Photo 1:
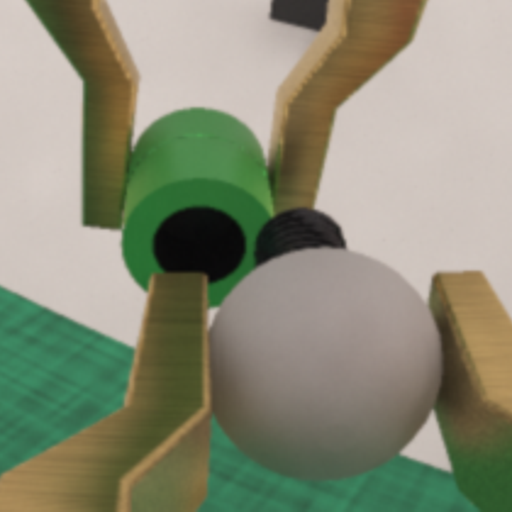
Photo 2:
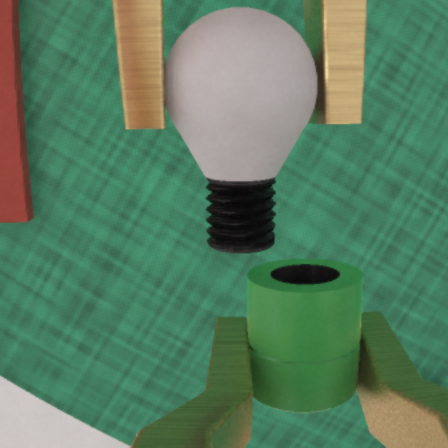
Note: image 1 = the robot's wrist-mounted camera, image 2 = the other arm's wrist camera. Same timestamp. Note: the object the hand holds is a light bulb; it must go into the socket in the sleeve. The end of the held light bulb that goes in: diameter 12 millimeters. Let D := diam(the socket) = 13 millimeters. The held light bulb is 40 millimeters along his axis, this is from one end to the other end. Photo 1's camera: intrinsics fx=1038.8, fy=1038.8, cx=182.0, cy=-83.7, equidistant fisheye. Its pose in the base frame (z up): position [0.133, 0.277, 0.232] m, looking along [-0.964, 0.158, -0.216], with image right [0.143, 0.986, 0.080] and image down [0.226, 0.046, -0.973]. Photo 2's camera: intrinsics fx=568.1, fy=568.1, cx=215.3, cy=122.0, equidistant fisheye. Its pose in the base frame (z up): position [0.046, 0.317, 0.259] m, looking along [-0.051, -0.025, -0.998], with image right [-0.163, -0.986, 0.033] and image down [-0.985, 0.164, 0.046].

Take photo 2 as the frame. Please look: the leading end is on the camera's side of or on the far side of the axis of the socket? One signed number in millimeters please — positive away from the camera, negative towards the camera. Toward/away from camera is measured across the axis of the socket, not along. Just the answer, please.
-7.3
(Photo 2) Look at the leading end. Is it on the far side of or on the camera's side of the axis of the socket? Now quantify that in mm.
camera's side, 7.3 mm
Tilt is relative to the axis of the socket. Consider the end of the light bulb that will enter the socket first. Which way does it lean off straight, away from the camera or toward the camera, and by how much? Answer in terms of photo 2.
Away from the camera, 3°
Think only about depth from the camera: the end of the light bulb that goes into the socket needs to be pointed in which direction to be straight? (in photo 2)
Toward the camera
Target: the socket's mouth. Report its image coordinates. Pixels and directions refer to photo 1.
(199, 246)
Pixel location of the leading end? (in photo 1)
(298, 245)
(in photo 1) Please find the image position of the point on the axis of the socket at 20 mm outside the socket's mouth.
(201, 331)
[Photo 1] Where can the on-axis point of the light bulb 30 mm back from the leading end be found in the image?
(325, 380)
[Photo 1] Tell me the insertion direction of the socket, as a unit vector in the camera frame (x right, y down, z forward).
[0.00, -0.23, 0.97]
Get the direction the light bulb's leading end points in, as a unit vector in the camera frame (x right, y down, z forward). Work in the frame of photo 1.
[0.01, -0.19, 0.98]
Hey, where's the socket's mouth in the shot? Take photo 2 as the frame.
(305, 273)
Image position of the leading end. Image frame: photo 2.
(240, 243)
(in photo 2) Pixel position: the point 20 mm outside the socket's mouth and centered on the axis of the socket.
(305, 167)
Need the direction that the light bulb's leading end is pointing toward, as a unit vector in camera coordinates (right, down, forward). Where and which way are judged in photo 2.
[0.01, 1.00, 0.08]
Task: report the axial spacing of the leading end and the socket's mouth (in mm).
7.7 mm
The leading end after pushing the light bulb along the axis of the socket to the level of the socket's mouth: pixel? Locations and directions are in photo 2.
(241, 286)
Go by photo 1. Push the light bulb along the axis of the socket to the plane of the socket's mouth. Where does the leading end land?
(293, 216)
